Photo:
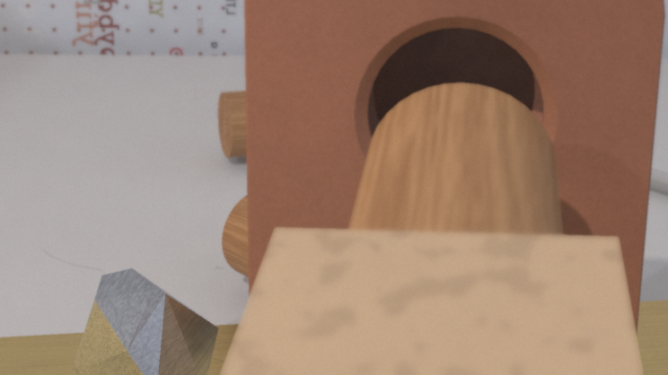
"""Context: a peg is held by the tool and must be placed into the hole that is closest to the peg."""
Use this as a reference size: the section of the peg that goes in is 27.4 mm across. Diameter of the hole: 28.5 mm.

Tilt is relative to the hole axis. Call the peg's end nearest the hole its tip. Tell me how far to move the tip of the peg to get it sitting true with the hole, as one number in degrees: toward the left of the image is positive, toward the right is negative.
4°
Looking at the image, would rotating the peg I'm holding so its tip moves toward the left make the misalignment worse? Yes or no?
No
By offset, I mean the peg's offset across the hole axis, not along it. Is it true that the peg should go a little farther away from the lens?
No
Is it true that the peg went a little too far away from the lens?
Yes
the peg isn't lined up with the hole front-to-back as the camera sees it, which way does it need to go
forward, toward the camera
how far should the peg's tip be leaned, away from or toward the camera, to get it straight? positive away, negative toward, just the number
+10°
